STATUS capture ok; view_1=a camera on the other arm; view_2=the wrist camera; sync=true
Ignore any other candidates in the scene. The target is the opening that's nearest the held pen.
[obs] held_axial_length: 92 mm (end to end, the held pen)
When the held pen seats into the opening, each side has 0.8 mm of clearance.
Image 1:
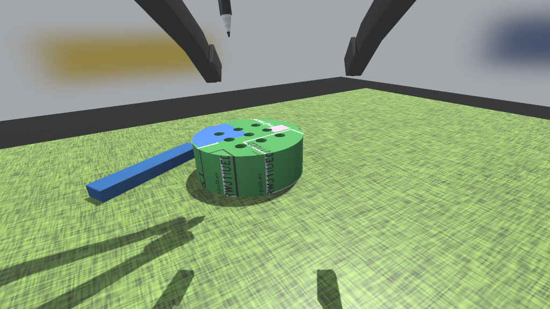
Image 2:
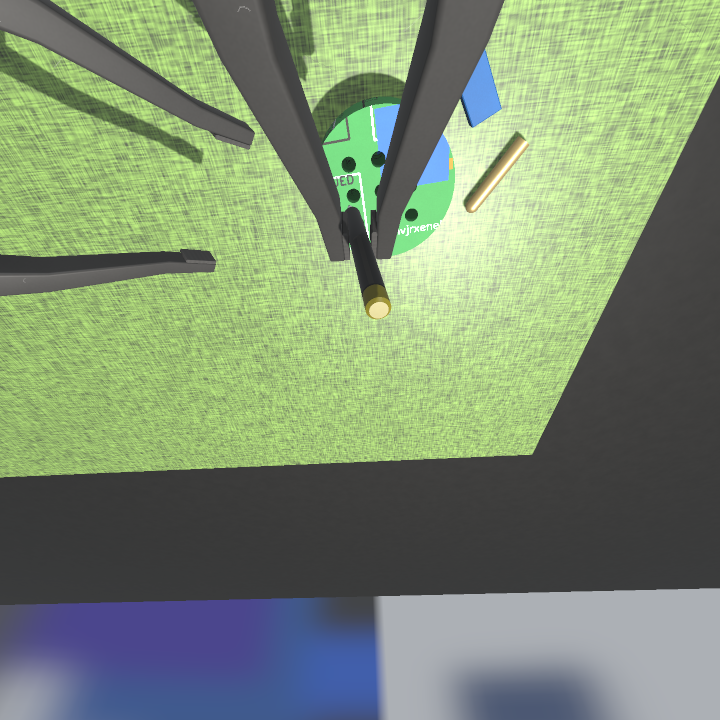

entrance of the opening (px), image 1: [240, 146]
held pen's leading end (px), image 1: [229, 37]
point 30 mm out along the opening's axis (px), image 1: [237, 108]
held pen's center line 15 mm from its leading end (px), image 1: [225, 12]
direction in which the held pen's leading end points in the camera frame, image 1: [0.09, 0.94, 0.34]
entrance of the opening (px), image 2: [348, 164]
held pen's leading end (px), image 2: [349, 205]
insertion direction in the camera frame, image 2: [0.00, -0.68, 0.73]
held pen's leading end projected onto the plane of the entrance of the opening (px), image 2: [350, 162]
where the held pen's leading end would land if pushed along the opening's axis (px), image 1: [239, 146]
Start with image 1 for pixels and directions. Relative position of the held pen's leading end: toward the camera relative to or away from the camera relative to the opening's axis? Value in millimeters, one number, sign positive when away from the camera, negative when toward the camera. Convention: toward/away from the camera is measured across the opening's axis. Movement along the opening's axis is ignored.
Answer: 0
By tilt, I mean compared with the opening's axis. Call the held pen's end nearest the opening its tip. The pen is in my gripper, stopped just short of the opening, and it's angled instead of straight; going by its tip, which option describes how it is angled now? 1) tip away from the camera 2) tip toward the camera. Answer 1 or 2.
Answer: 2
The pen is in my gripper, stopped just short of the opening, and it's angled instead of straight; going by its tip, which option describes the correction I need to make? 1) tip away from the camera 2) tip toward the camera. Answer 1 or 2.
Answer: 1
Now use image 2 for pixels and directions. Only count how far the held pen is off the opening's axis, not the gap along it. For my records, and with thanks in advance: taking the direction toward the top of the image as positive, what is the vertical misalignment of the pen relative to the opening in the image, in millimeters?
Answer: +1 mm
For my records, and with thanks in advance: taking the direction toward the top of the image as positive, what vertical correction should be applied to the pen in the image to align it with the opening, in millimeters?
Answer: -1 mm
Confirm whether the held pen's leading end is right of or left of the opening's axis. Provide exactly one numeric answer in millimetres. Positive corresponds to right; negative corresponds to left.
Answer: 1
